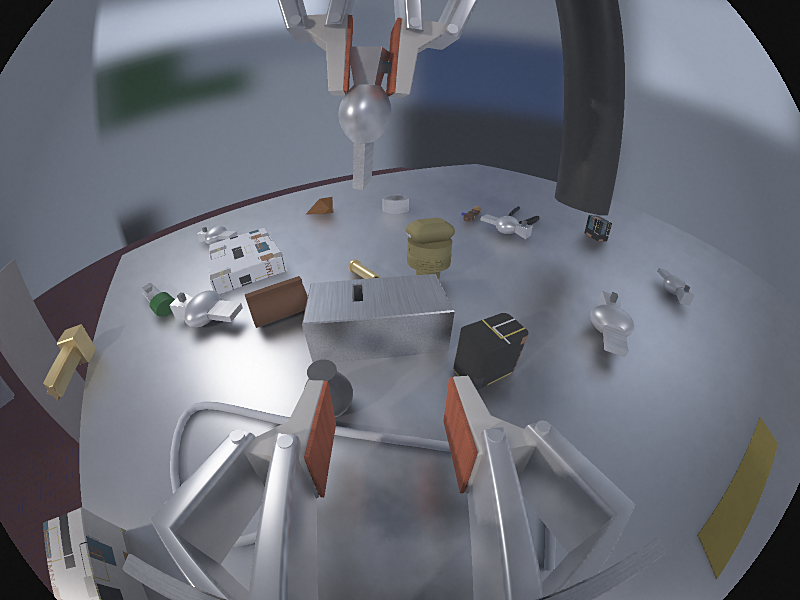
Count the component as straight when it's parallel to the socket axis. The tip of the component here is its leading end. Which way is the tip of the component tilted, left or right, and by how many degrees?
Left, 4 degrees

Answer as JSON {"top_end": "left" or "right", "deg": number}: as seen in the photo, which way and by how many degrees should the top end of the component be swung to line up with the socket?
{"top_end": "left", "deg": 4}

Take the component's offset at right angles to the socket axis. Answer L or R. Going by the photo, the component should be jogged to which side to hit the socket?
L

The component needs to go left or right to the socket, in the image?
Left

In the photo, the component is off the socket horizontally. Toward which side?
The right side

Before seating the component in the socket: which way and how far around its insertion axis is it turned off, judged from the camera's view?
clockwise 17°

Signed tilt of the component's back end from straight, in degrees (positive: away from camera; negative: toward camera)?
-8°

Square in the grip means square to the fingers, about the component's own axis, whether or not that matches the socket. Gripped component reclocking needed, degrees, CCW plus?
+16°
